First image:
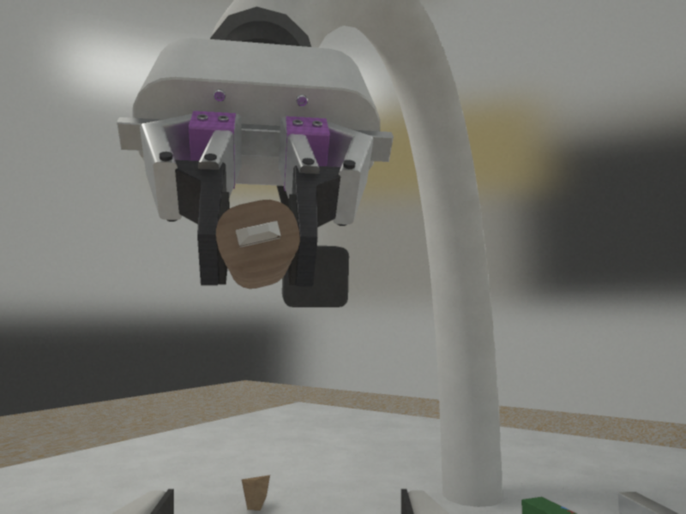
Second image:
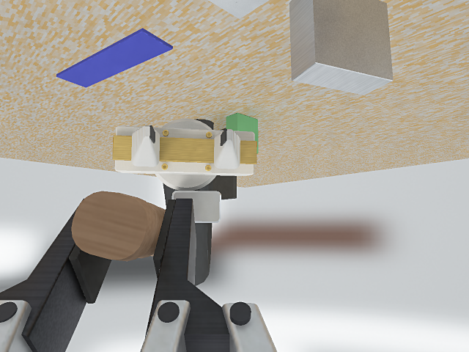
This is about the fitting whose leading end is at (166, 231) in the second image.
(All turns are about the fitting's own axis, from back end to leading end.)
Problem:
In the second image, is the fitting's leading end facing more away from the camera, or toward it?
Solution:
Away
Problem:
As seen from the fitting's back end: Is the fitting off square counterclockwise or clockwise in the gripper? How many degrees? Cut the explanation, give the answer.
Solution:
Clockwise, 14°
